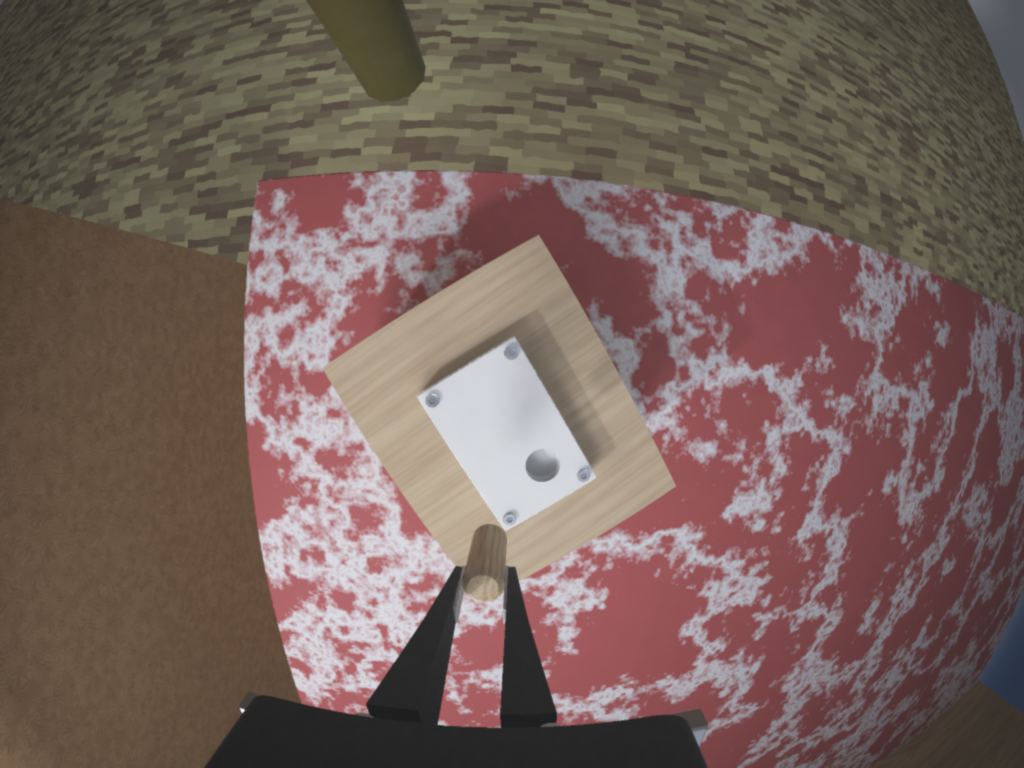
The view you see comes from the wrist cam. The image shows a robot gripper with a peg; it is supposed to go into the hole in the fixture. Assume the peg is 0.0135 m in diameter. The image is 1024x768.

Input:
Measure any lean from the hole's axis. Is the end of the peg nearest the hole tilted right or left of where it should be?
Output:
right
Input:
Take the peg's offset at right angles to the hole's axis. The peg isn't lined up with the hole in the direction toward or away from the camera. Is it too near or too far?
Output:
Too far
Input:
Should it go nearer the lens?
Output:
Yes
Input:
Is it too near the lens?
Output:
No
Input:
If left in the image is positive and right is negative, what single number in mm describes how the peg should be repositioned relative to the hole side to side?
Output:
-29.8 mm
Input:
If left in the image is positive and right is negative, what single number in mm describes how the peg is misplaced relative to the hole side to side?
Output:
+29.8 mm
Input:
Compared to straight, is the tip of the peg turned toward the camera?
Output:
No
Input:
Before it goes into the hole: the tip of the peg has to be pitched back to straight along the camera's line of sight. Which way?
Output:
Toward the lens
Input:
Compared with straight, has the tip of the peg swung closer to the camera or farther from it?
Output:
farther
